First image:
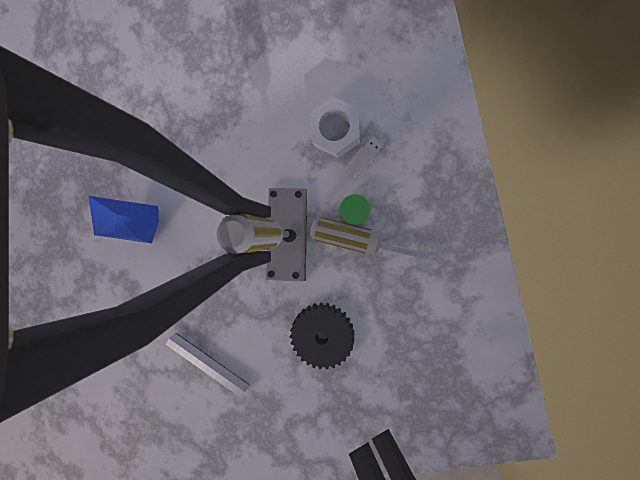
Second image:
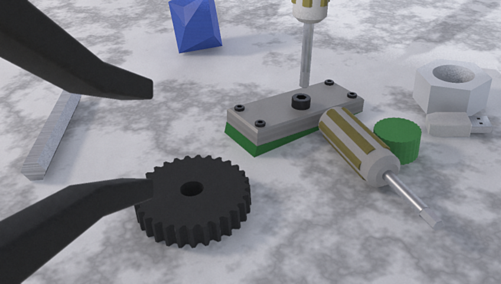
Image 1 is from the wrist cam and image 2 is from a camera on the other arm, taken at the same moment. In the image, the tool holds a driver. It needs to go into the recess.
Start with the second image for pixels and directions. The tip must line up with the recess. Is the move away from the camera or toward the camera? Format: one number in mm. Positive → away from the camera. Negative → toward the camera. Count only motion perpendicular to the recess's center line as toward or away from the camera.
-0.5
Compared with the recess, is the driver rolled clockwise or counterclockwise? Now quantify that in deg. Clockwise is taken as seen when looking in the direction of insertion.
Unclear from this view: somewhere between 20° clockwise and 15° counterclockwise. I'd look again from closer, or from another side.
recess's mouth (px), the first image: (288, 235)
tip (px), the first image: (286, 234)
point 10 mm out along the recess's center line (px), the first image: (284, 235)
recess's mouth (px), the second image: (301, 97)
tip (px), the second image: (304, 86)
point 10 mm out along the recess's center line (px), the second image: (302, 81)
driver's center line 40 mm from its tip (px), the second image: (309, 20)
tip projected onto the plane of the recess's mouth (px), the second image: (303, 96)
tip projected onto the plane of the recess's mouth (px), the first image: (288, 234)
